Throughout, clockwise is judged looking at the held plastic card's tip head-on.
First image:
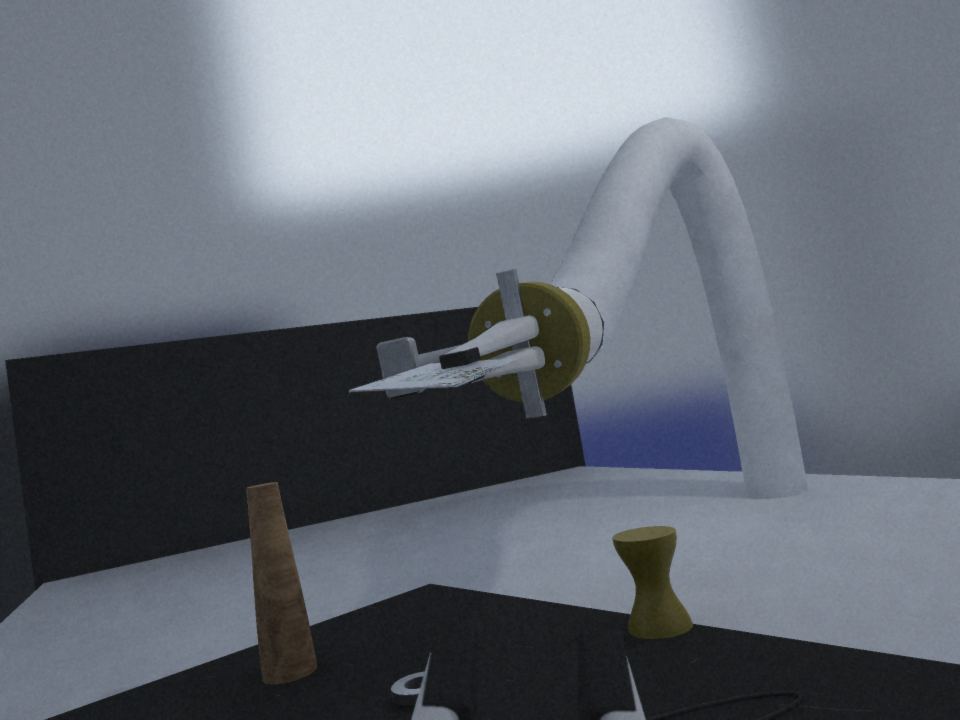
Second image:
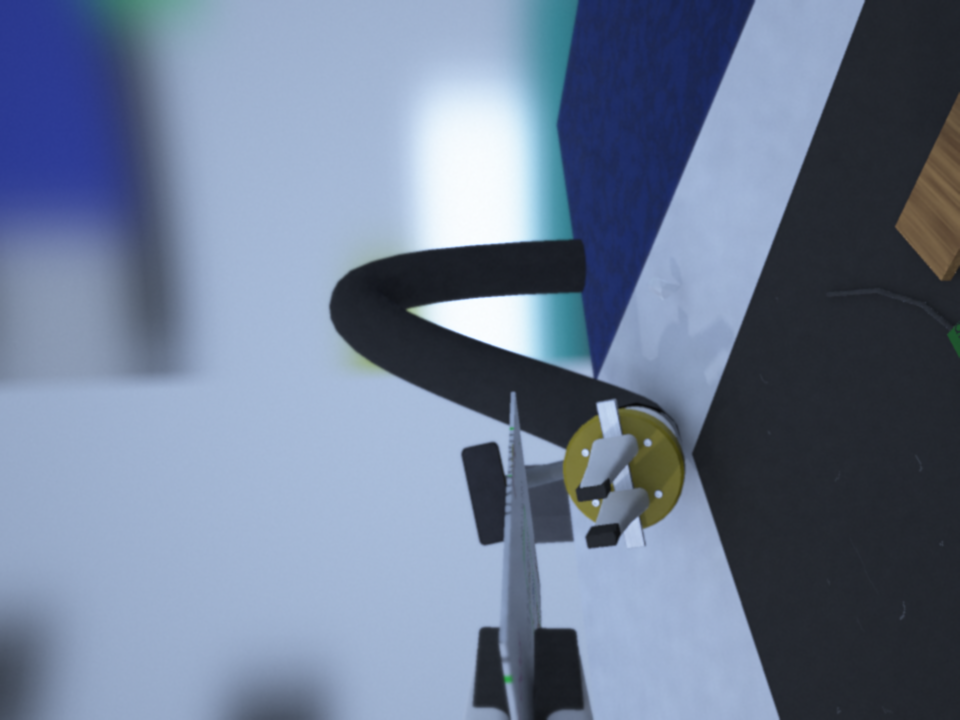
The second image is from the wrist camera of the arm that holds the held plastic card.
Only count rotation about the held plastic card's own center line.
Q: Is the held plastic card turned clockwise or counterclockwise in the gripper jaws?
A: Clockwise
